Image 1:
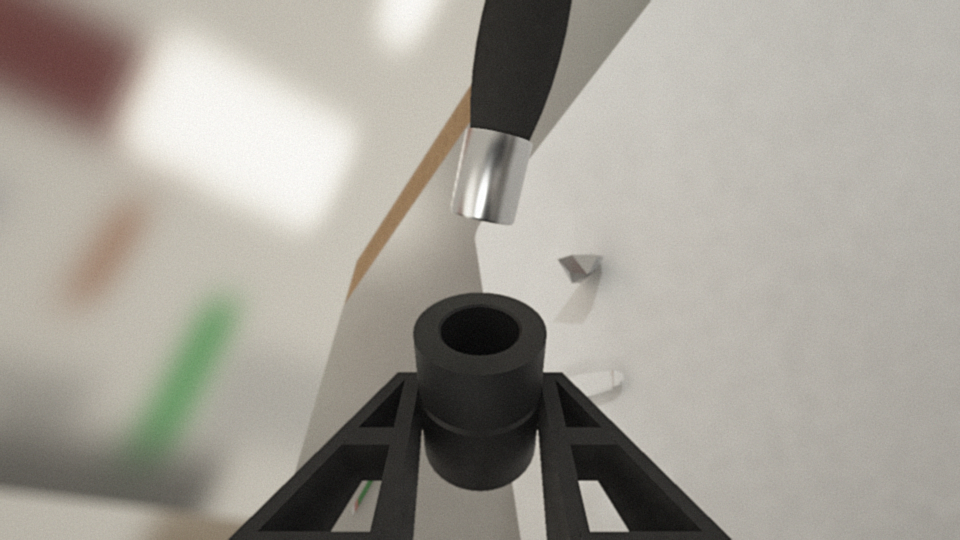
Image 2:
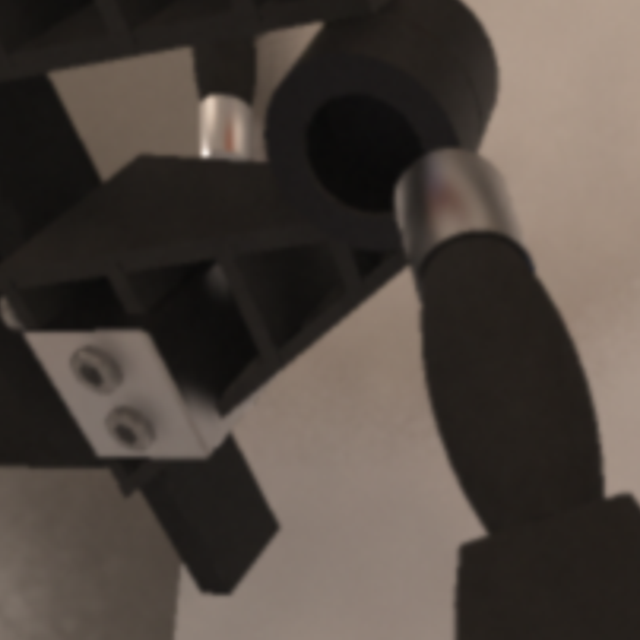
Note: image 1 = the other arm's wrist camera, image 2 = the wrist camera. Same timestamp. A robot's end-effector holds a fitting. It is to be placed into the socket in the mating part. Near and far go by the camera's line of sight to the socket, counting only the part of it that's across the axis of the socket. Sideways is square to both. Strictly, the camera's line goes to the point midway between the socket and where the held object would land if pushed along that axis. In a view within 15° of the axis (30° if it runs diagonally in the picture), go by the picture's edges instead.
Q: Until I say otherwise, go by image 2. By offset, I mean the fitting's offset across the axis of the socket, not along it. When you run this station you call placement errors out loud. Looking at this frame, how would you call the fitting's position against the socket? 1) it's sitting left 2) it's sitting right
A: 2
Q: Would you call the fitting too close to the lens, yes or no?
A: Yes
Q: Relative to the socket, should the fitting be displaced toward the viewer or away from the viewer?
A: Away from the viewer
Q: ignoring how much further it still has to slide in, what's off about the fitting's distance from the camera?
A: it's too close
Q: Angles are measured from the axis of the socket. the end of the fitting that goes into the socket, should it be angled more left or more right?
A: right
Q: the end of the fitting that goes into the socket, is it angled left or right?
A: left
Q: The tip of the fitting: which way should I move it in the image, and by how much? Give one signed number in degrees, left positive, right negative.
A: -20°
